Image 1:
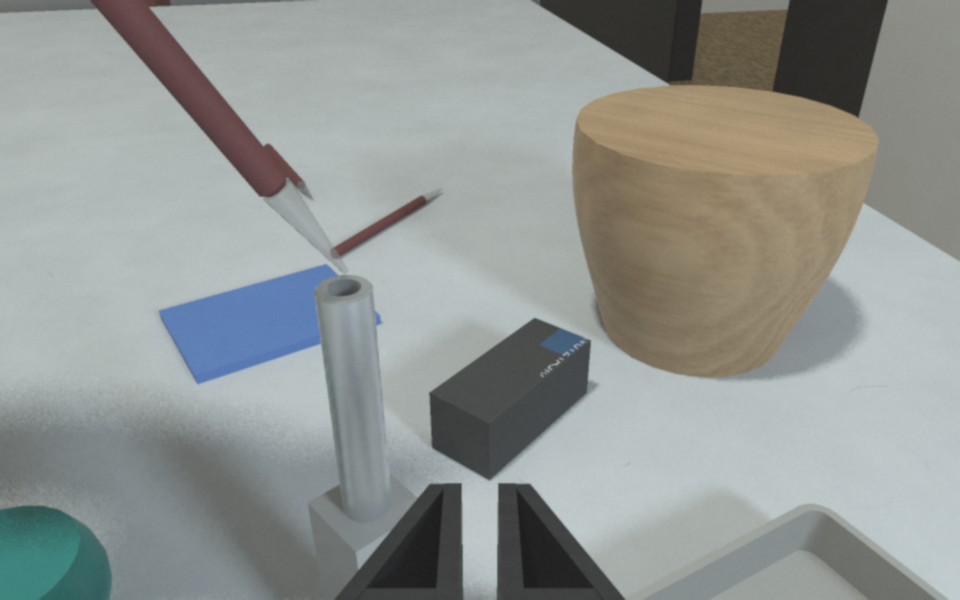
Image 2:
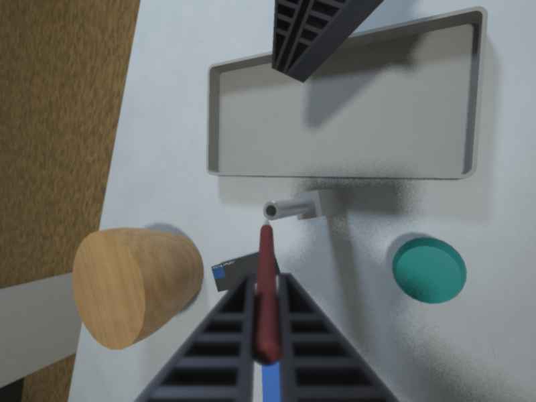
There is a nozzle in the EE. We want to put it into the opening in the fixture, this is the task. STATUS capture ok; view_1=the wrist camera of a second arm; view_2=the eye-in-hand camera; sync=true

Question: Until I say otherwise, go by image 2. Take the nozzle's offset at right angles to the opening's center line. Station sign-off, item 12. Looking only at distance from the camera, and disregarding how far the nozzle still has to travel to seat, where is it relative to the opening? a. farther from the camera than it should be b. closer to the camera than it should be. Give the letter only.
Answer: a

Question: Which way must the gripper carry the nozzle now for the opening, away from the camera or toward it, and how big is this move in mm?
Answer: Toward the camera, 3 mm.

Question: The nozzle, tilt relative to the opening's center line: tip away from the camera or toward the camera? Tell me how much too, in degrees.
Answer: 27 deg away

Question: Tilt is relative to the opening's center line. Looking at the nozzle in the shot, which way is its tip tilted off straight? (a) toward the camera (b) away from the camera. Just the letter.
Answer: b

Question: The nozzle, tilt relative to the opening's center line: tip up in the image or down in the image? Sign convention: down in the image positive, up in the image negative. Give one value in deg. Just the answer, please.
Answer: -14

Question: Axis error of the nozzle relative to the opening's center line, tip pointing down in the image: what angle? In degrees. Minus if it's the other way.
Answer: -14
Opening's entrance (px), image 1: (343, 287)
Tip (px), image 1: (346, 272)
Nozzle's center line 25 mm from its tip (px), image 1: (251, 159)
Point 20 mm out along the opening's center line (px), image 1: (331, 175)
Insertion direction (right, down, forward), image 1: [0.01, 0.86, 0.51]
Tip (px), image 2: (266, 218)
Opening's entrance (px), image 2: (270, 210)
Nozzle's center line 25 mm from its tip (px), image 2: (266, 234)
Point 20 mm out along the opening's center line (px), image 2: (249, 214)
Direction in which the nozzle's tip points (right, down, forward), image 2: [0.00, -0.21, 0.98]
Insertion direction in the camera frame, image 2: [0.49, -0.04, 0.87]
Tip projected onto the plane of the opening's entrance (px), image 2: (267, 218)
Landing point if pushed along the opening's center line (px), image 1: (346, 274)
